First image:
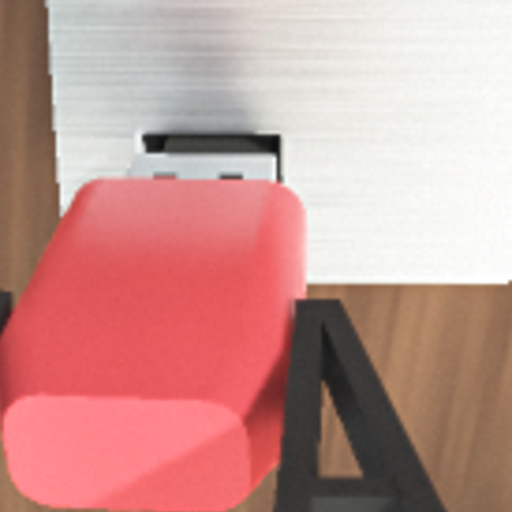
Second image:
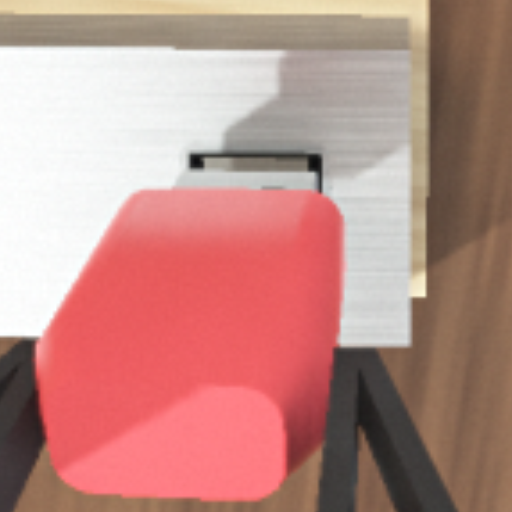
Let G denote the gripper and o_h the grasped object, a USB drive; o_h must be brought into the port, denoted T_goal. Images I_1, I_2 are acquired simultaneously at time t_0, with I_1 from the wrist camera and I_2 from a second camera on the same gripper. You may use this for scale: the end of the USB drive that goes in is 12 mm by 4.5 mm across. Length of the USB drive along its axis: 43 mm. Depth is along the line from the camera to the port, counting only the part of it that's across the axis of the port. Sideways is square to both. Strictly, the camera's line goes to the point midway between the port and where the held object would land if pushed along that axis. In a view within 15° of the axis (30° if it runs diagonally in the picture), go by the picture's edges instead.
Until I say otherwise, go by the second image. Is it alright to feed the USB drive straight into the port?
Yes. It's lined up and straight, so guide it straight in.

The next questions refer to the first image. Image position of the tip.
[206, 178]

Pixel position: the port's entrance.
[212, 158]

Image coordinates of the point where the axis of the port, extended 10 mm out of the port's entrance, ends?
[199, 201]

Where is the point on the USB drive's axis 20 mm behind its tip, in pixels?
[175, 281]

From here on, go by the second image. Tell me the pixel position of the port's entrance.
[254, 177]

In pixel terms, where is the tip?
[249, 194]

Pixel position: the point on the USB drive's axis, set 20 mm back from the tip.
[217, 285]

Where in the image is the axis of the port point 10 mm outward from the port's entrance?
[241, 215]

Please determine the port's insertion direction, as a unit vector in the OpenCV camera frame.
[-0.06, -0.21, 0.98]

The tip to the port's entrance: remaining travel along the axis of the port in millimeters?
5 mm

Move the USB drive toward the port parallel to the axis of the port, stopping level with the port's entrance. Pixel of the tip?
[255, 177]

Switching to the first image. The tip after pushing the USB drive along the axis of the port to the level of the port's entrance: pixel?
[212, 158]
